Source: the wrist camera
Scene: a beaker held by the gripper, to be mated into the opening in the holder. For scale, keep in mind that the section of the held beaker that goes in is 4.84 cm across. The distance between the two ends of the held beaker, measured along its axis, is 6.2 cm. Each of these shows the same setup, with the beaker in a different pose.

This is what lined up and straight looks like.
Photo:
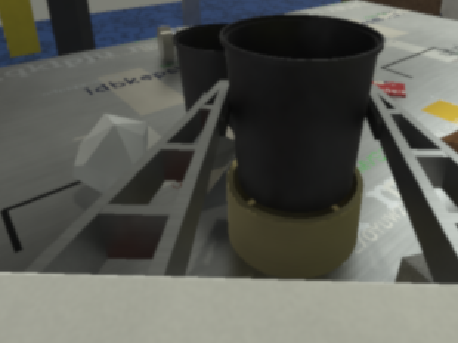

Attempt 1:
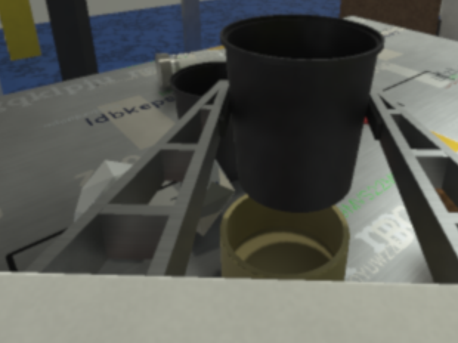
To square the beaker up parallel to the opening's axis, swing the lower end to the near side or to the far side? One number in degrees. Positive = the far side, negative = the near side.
0

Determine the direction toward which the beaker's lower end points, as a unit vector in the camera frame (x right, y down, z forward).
[-0.02, 0.92, 0.40]

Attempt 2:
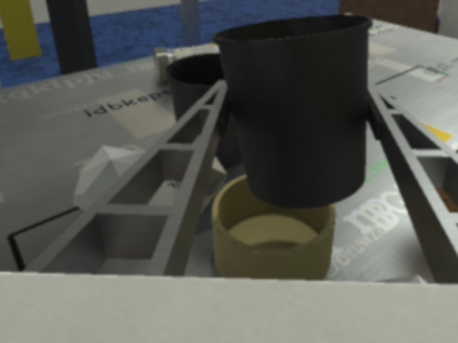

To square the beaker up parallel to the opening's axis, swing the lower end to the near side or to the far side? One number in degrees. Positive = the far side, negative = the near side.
8

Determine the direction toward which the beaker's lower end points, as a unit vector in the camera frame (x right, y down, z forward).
[0.11, 0.96, 0.26]

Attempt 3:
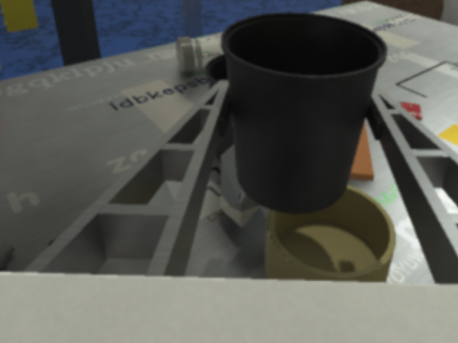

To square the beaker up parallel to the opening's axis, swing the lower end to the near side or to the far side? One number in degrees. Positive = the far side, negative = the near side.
-2

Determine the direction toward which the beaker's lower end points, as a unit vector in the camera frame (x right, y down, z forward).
[-0.04, 0.88, 0.48]

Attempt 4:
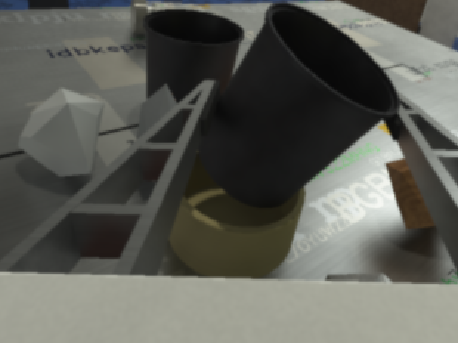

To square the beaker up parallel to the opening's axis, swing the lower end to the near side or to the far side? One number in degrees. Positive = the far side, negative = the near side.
-5

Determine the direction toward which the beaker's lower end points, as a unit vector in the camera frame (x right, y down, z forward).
[-0.55, 0.70, 0.45]

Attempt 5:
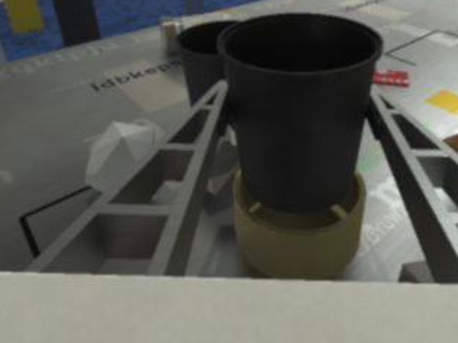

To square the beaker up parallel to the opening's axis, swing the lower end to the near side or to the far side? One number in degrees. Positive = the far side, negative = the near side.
0

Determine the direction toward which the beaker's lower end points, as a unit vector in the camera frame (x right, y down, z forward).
[0.01, 0.88, 0.47]

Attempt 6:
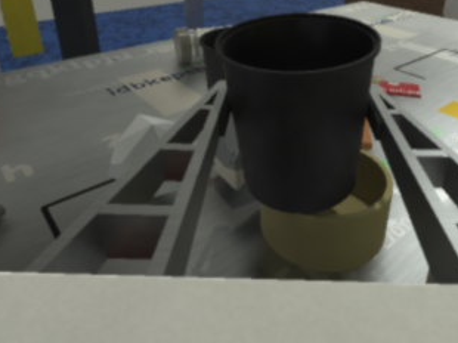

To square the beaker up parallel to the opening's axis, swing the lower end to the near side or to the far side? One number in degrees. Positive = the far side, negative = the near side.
-5

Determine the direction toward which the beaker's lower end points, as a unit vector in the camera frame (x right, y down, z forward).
[0.05, 0.89, 0.46]

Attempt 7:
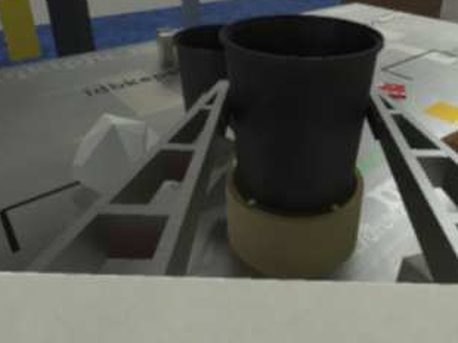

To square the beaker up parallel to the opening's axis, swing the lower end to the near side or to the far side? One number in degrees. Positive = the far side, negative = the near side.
0

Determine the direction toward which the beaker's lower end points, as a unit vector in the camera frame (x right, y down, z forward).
[-0.02, 0.92, 0.39]
